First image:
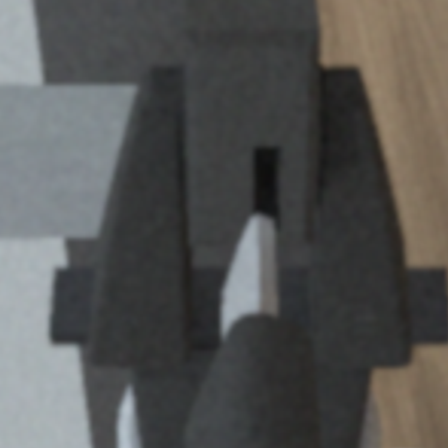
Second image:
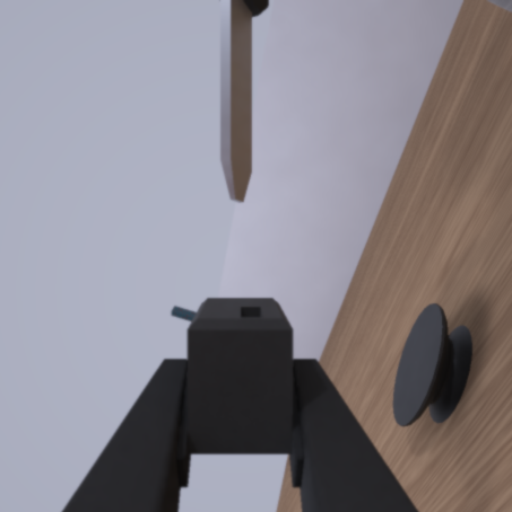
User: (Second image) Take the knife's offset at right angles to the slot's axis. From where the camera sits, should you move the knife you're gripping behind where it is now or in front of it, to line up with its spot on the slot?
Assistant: In front
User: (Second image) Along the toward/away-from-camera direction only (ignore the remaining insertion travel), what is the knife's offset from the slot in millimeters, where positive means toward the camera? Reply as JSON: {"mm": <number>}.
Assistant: {"mm": -4.4}
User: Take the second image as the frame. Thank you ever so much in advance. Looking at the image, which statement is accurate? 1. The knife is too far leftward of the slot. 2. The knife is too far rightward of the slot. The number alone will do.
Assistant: 1
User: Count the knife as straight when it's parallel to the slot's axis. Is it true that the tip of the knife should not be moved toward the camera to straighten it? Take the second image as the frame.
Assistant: Yes
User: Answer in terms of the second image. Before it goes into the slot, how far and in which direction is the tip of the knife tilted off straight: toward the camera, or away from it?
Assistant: 5° toward the camera
